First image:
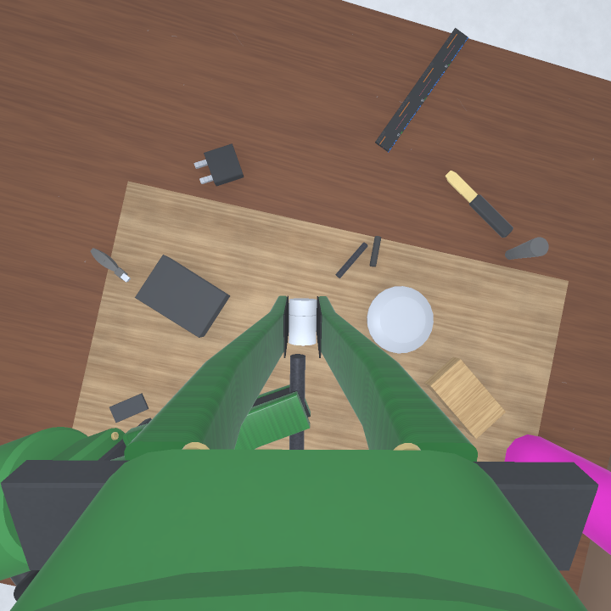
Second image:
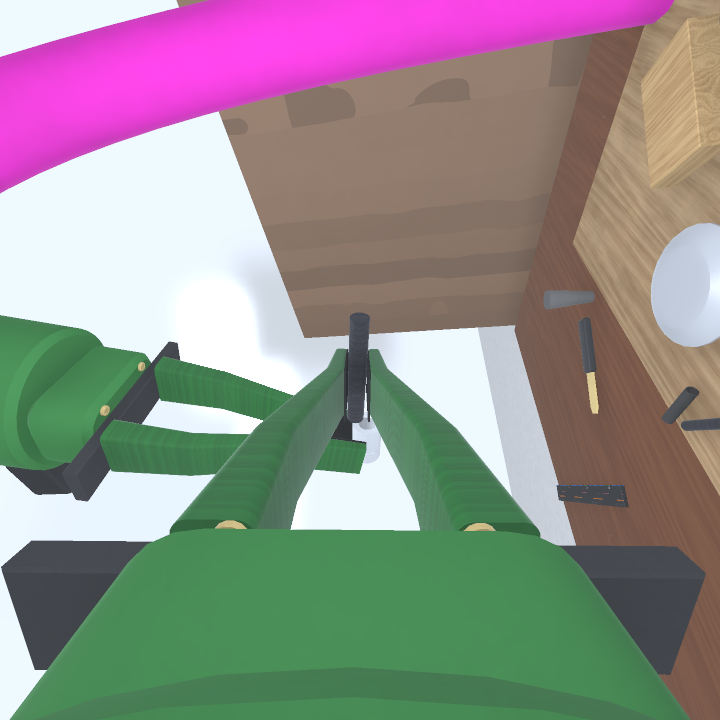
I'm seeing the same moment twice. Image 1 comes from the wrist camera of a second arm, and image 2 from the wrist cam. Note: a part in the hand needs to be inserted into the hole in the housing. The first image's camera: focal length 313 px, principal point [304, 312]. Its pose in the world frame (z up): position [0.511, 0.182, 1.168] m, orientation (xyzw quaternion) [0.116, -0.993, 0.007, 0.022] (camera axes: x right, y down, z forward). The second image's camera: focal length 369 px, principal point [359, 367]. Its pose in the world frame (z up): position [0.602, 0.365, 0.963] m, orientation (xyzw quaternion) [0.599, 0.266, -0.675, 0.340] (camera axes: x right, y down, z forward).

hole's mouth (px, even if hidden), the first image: [302, 342]
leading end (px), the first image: [297, 356]
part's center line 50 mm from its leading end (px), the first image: [296, 439]
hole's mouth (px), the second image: [367, 422]
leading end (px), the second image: [355, 417]
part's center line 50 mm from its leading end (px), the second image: [359, 336]
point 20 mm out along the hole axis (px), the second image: [368, 394]
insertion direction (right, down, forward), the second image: [-0.01, 0.78, 0.62]
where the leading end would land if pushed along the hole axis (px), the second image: [355, 425]
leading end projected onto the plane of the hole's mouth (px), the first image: [297, 344]
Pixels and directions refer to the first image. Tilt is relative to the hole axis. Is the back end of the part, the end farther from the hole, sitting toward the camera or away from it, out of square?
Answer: Away from it
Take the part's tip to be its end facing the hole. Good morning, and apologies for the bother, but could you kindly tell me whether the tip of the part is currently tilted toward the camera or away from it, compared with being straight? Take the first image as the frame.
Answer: Toward
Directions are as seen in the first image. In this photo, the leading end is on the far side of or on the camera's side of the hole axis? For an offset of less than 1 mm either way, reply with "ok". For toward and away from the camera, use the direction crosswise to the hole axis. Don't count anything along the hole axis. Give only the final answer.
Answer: camera's side
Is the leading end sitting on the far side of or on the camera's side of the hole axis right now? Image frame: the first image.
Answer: camera's side
